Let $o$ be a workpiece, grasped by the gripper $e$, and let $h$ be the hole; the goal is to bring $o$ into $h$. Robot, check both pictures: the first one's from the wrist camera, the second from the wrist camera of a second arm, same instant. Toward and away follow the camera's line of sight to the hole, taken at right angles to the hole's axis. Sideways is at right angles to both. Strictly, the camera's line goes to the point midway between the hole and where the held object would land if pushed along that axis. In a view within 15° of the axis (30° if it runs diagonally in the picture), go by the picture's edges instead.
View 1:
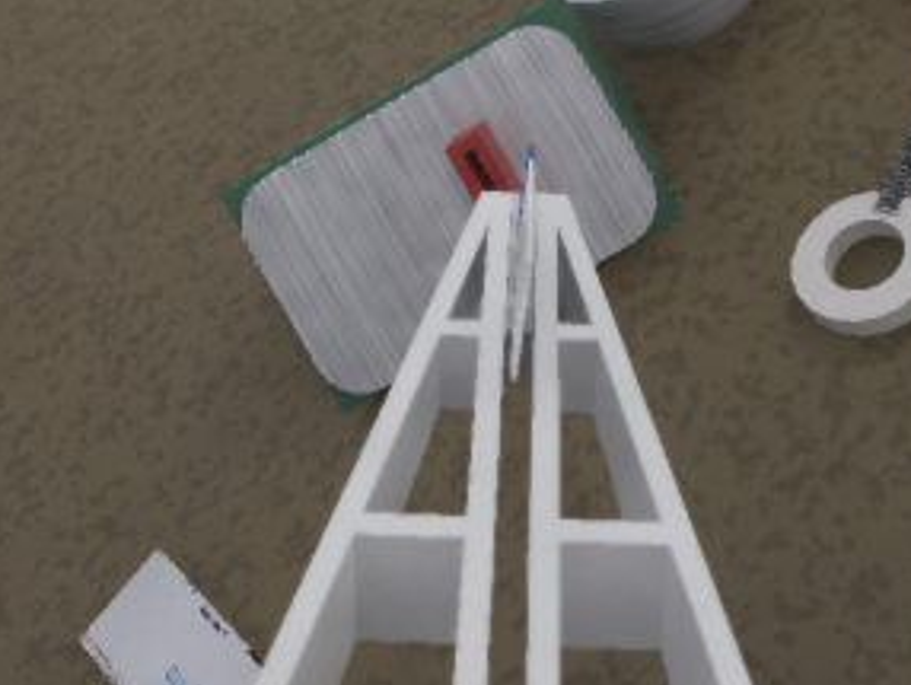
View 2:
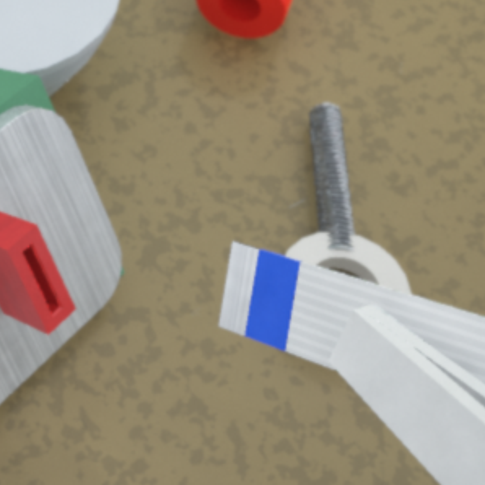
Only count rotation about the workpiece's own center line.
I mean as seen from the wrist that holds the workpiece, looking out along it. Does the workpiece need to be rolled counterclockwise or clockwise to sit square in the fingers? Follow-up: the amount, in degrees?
6° counterclockwise
